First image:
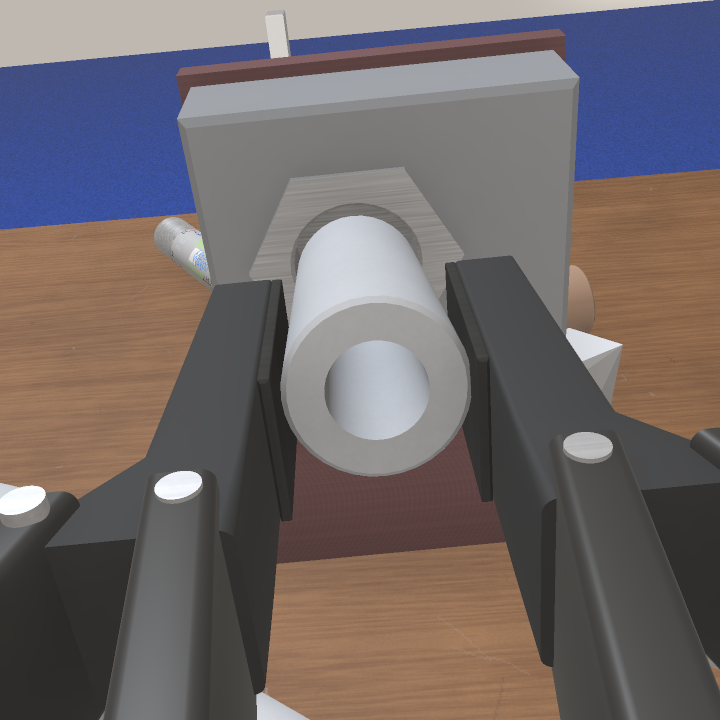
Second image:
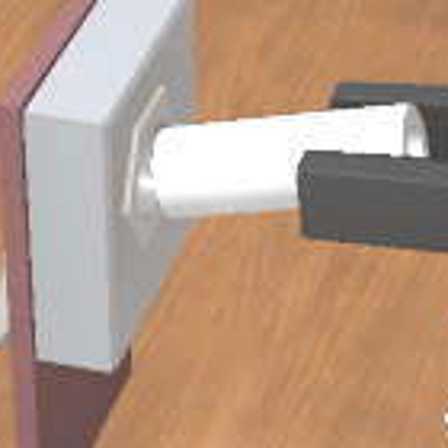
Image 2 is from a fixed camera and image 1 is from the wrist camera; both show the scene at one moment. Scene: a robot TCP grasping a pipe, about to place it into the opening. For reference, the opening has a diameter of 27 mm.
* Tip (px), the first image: [357, 276]
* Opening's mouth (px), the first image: [356, 264]
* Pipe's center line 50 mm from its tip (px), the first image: [369, 344]
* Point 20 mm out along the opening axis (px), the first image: [360, 311]
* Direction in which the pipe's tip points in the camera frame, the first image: [-0.04, -0.31, 0.95]
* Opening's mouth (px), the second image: [153, 170]
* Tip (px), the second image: [170, 173]
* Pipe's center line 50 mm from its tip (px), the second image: [340, 157]
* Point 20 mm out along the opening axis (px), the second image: [222, 180]
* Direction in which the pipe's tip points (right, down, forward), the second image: [-0.89, 0.09, 0.44]
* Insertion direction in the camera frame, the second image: [-0.93, -0.15, 0.33]
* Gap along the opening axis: 5 mm
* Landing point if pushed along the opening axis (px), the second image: [153, 170]
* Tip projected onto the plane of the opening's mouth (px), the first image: [357, 265]
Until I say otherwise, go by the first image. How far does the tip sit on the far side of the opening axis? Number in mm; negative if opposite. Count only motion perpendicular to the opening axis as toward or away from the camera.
0
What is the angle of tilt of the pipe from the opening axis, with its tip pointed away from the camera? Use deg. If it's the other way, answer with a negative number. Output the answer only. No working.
+15
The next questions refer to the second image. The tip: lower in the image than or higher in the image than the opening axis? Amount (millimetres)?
0 mm
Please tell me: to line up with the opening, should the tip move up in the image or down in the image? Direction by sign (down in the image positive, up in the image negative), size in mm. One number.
0
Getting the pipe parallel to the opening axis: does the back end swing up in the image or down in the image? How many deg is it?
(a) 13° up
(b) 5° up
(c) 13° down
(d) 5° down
c
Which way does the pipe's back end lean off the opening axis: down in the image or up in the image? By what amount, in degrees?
Up, 13°
